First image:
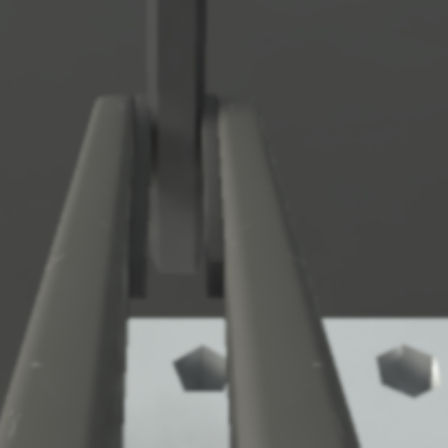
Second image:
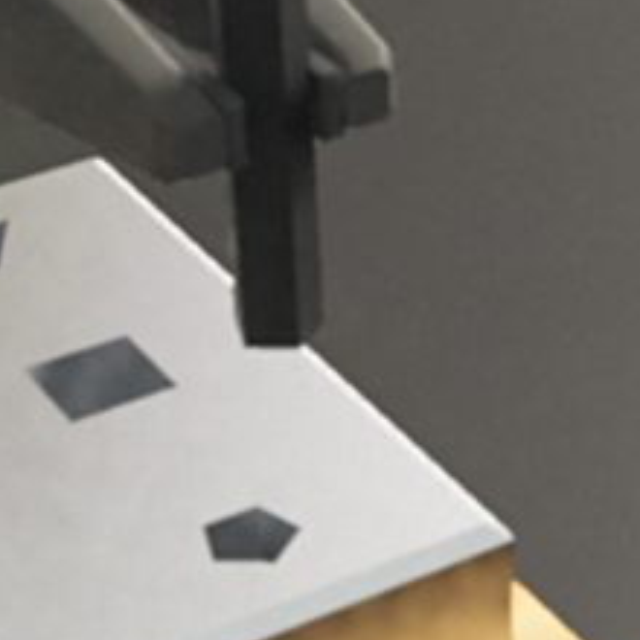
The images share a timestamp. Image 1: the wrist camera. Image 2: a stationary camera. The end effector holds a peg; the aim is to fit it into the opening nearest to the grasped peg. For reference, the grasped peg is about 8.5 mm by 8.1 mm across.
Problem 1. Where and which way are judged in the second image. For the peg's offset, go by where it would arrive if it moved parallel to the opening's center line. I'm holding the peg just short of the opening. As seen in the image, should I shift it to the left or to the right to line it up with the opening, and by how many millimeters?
To the left, 4.0 mm

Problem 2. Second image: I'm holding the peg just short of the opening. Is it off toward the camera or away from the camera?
It's off away from the camera.

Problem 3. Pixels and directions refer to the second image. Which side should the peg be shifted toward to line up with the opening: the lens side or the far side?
the lens side
